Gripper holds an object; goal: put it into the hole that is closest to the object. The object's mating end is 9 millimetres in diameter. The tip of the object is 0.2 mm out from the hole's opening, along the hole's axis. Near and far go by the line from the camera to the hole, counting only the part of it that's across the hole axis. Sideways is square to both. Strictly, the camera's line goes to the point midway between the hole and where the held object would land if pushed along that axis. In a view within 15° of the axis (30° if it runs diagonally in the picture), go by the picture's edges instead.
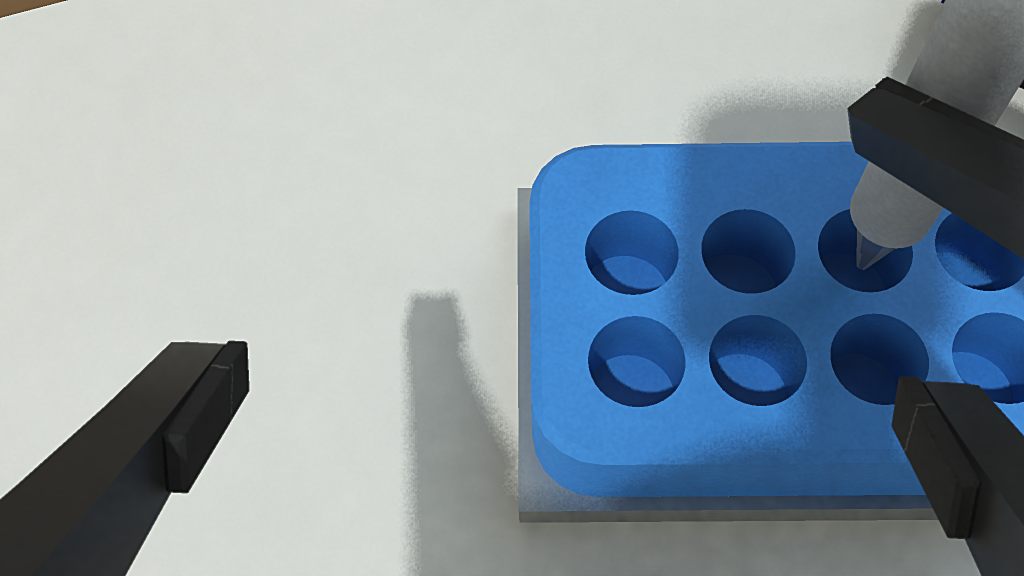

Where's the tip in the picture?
(862, 264)
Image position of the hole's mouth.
(865, 249)
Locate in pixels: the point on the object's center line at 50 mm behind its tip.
(961, 83)
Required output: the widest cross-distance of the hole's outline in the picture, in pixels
97 px
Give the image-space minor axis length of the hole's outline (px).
82 px
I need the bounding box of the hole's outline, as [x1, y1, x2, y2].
[818, 208, 912, 292]
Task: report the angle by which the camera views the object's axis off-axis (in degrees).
29 degrees
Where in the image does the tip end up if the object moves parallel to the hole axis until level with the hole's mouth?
(862, 264)
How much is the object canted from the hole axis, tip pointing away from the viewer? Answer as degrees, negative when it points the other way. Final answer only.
0
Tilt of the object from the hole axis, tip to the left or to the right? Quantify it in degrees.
0 degrees
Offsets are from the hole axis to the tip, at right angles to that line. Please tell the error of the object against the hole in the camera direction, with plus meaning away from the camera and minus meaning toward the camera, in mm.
-2.7 mm
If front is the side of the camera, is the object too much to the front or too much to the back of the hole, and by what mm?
Too much to the front, 2.7 mm.
